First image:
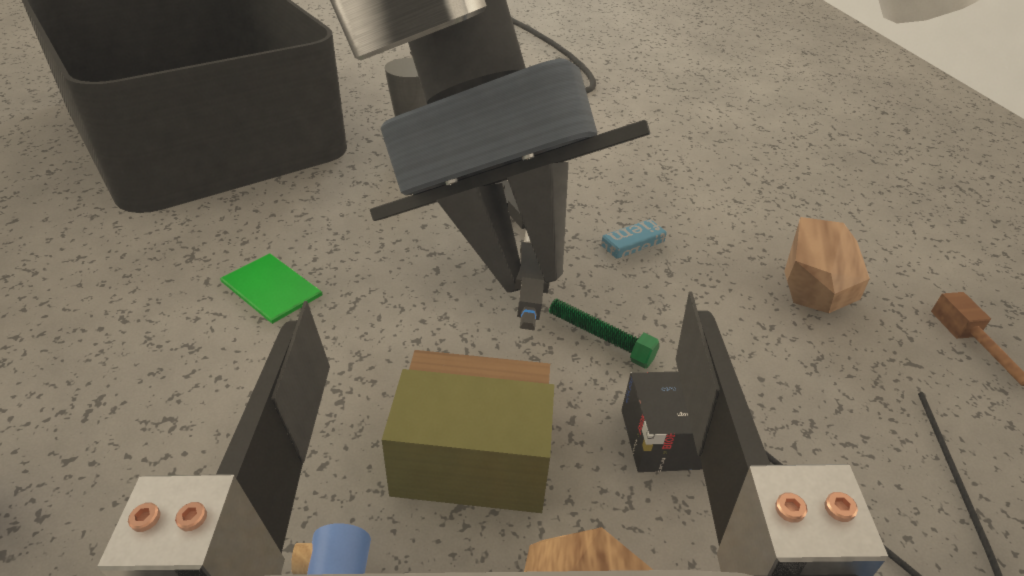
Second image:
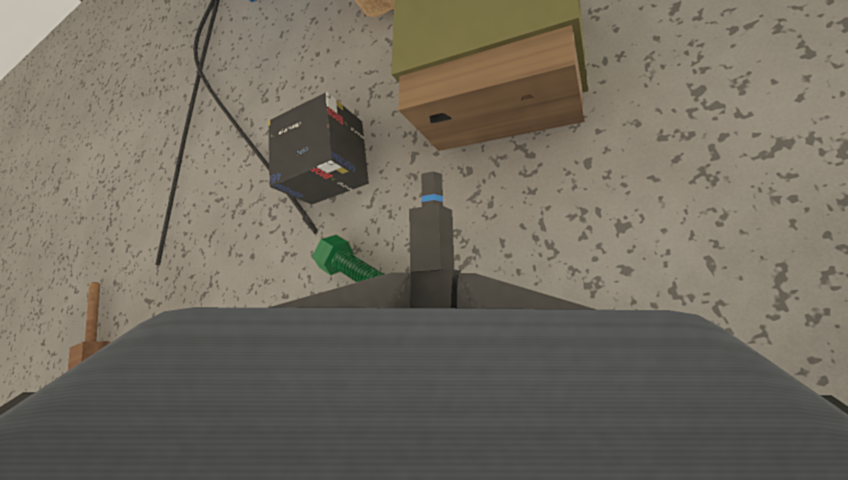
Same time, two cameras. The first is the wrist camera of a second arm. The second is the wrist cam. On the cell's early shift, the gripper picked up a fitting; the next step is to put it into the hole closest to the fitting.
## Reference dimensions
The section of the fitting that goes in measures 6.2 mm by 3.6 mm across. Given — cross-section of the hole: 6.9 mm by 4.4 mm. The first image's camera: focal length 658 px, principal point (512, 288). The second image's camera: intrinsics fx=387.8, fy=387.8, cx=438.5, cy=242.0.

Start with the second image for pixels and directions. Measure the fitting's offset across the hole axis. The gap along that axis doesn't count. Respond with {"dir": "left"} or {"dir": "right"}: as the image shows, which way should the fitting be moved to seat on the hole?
{"dir": "right"}

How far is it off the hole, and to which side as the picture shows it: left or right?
2.4 mm to the left

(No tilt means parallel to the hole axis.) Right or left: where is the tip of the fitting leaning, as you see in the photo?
left

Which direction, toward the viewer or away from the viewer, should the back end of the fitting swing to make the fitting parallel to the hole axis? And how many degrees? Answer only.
5 deg toward

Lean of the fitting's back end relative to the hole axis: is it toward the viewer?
no

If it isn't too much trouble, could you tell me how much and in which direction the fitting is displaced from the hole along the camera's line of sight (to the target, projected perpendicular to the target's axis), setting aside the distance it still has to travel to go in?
5.9 mm toward the camera

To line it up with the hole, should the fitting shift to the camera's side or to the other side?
the other side
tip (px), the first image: (527, 326)
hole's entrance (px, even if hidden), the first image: (523, 377)
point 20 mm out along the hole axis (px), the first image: (527, 339)
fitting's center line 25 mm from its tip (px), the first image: (531, 289)
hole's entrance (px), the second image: (439, 118)
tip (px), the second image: (430, 174)
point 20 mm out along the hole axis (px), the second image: (438, 178)
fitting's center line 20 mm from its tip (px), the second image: (432, 244)
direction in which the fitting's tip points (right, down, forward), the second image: [-0.03, -0.99, 0.15]
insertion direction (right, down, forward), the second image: [0.01, -0.97, 0.23]
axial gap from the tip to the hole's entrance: 21.2 mm
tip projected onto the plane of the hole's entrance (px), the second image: (431, 107)
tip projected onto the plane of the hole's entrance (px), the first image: (523, 365)
